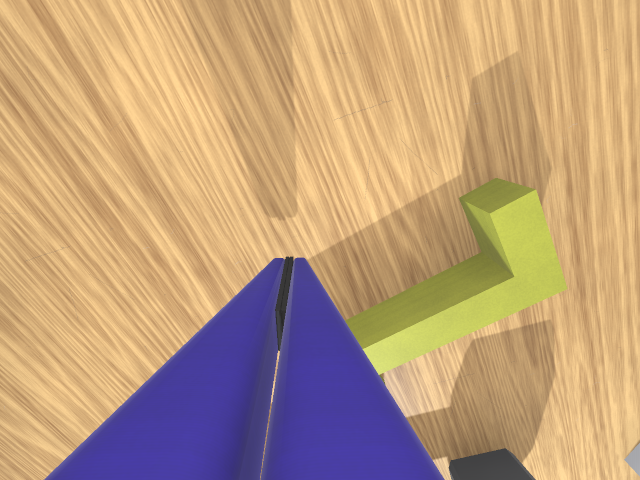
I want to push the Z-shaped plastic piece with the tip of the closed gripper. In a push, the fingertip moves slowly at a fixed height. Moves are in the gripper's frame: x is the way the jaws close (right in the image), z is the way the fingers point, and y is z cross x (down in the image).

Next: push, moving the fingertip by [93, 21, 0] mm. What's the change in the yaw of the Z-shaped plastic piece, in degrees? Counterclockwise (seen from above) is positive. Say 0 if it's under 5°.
-22

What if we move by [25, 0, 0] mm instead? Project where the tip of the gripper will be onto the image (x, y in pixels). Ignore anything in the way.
[350, 272]

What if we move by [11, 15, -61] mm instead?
[320, 447]

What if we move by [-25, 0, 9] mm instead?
[235, 264]
